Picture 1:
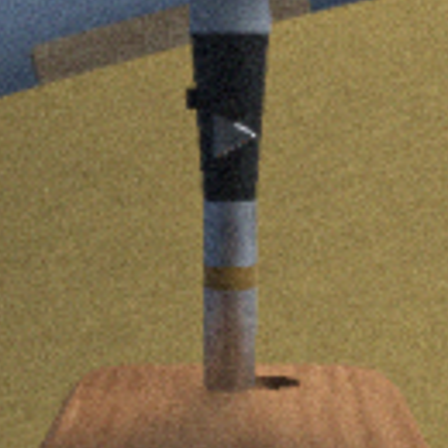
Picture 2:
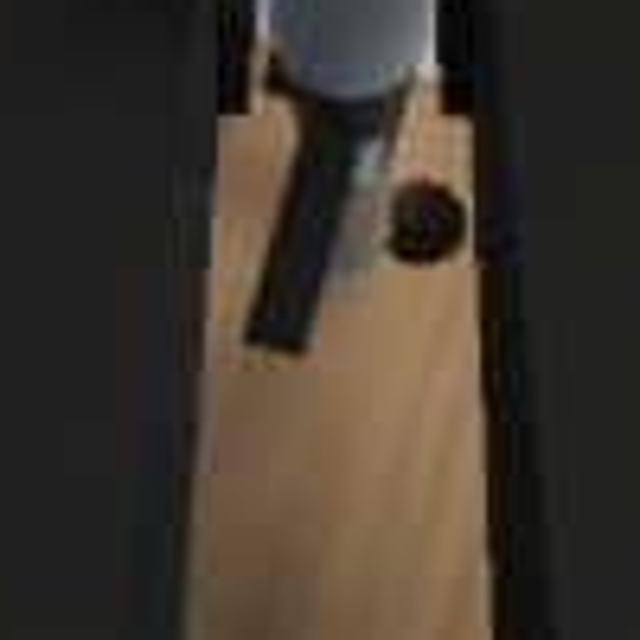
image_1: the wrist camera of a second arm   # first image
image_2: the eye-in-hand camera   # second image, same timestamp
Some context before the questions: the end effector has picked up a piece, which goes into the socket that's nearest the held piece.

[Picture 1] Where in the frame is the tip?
(229, 385)
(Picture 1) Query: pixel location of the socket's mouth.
(271, 382)
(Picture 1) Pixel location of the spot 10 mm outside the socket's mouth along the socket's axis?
(272, 272)
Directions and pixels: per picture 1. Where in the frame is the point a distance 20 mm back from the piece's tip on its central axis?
(229, 159)
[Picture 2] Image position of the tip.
(346, 237)
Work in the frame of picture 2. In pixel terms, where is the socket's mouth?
(421, 223)
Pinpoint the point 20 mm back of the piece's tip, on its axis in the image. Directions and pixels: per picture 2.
(349, 111)
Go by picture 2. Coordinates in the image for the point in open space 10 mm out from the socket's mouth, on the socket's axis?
(428, 164)
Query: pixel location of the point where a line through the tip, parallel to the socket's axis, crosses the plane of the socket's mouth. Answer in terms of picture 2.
(346, 238)
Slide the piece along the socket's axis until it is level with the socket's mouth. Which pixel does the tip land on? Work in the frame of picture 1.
(229, 387)
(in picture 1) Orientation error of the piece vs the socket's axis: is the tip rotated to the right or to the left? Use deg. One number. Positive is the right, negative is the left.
0.0
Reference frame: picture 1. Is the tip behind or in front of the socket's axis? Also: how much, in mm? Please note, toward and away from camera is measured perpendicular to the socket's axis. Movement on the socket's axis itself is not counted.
in front, 1.9 mm
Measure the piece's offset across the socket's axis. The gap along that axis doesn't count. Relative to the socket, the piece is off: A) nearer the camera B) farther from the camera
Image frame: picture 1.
A
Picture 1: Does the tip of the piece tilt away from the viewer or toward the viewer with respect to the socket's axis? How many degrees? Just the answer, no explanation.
0.0 degrees
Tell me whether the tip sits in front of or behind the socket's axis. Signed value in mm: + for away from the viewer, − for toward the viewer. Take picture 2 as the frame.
-1.1
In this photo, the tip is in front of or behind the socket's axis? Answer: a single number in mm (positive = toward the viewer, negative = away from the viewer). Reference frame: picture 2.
1.1
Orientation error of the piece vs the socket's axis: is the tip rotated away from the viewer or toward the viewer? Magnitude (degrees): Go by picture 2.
0.0 degrees
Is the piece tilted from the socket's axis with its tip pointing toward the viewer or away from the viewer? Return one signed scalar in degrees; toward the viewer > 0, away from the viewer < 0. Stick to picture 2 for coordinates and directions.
0.0
